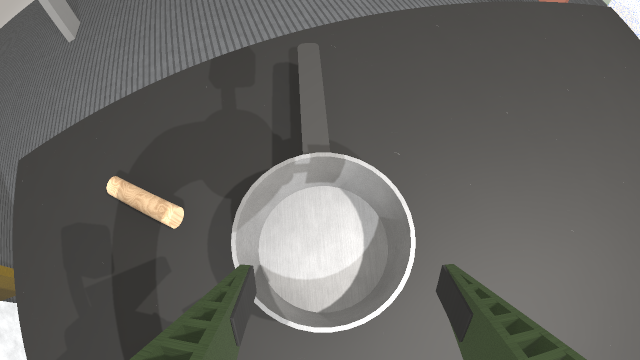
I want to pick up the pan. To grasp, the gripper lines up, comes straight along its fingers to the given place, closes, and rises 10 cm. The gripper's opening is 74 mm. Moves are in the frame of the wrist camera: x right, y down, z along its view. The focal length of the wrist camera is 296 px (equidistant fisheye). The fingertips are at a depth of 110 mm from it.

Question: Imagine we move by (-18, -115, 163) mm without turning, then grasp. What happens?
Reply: It swings in the fingers, since they grip too far from its center of mass.

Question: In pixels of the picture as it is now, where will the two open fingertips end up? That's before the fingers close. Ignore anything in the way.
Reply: (274, 100) and (352, 100)

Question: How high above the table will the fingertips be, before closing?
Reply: 30 mm

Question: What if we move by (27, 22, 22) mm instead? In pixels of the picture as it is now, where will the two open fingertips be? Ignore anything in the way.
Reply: (322, 308) and (466, 300)

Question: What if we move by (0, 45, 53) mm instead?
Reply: (277, 320) and (399, 320)

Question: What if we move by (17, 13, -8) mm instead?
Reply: (297, 320) and (479, 310)

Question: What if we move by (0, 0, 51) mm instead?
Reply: (274, 249) and (405, 250)

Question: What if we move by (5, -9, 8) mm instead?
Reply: (270, 253) and (443, 252)

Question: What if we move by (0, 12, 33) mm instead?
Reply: (269, 280) and (412, 280)

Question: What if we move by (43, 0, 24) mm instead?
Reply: (357, 263) and (494, 256)

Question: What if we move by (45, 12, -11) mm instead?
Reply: (373, 318) and (533, 298)
